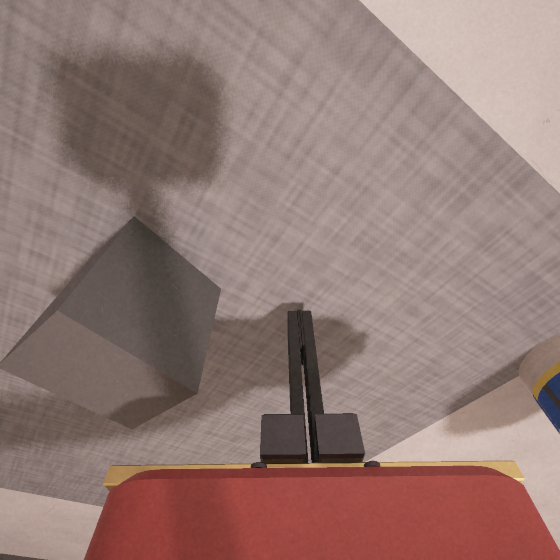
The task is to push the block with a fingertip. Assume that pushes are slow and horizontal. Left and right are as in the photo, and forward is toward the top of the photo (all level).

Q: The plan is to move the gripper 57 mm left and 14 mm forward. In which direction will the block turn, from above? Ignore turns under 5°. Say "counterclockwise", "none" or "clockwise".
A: none
